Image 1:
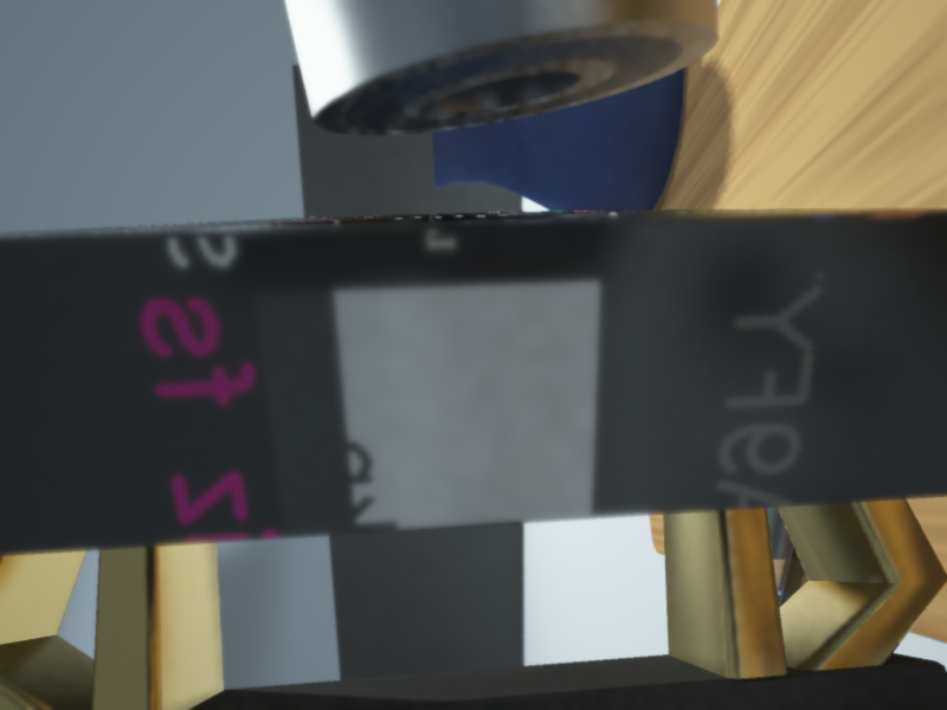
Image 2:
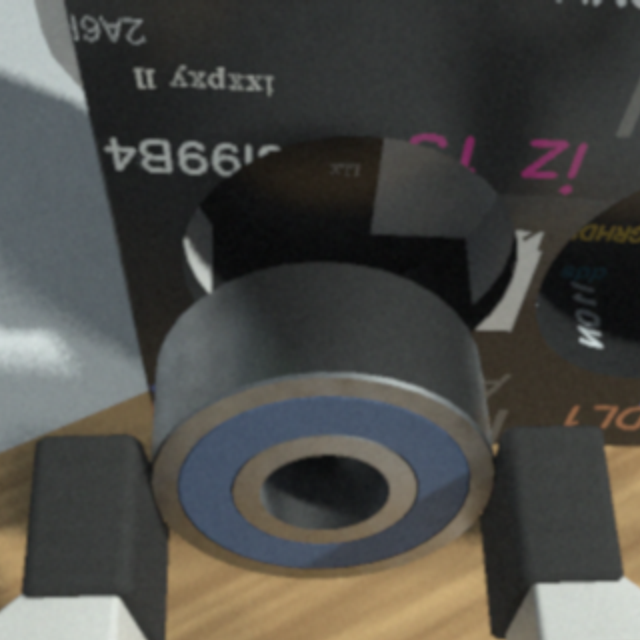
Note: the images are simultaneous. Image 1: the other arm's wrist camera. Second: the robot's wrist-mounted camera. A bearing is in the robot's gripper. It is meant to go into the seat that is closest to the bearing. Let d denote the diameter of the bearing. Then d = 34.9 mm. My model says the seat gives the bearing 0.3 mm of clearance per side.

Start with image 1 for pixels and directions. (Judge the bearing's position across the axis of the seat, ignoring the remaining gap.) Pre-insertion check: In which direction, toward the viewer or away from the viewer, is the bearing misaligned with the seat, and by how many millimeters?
Toward the viewer, 2.8 mm
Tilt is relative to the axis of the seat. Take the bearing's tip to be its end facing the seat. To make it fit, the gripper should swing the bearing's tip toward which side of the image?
Left
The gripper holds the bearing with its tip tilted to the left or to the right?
The tip is tilted to the right.
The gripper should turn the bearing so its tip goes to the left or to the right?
So the tip goes to the left.
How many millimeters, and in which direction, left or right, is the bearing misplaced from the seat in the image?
6.4 mm, right
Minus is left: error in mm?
6.4 mm
